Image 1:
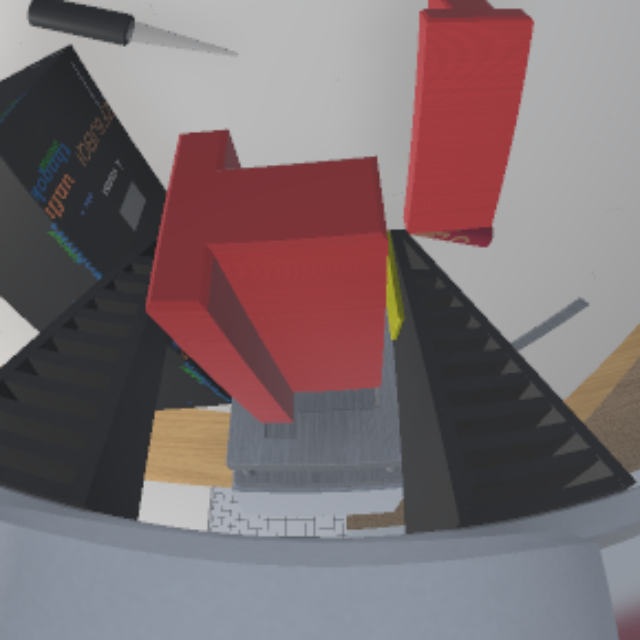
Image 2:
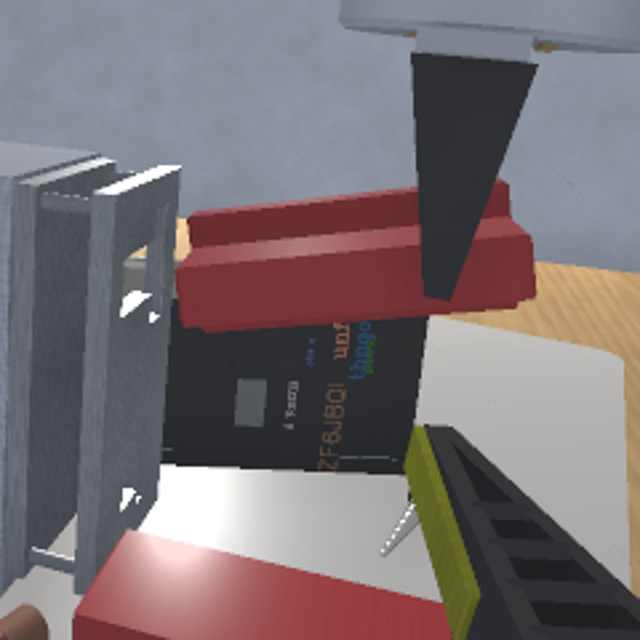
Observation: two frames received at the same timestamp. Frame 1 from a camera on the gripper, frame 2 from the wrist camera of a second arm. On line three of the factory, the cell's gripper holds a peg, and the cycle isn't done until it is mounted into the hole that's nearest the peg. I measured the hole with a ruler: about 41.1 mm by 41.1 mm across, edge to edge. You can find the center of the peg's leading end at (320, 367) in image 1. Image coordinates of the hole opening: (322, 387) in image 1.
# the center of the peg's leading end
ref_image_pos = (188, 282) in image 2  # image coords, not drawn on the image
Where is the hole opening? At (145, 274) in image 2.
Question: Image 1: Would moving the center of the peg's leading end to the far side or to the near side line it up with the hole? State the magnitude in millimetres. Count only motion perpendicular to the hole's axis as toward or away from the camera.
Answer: near side, 0.7 mm

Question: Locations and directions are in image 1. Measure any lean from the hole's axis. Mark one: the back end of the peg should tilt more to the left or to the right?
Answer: right

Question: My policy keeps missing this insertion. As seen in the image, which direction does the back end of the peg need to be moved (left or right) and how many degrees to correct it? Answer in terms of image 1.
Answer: Right, 5.5 degrees

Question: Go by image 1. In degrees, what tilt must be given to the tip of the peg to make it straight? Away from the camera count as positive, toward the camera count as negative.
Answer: -12.7°

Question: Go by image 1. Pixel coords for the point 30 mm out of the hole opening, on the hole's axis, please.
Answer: (323, 347)

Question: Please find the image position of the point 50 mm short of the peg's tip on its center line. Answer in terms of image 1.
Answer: (303, 314)

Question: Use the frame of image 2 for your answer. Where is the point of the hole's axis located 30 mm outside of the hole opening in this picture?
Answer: (233, 287)

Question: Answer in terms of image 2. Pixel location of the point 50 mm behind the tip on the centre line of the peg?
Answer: (343, 268)

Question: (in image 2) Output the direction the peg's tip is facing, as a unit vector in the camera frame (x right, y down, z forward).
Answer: [-0.97, 0.11, 0.23]

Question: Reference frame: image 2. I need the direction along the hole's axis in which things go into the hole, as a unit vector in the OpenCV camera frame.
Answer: [-0.95, -0.12, 0.30]

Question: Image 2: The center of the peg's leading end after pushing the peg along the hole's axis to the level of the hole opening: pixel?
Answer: (146, 275)

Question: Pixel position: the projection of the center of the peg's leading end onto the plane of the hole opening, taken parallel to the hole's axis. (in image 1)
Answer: (320, 385)
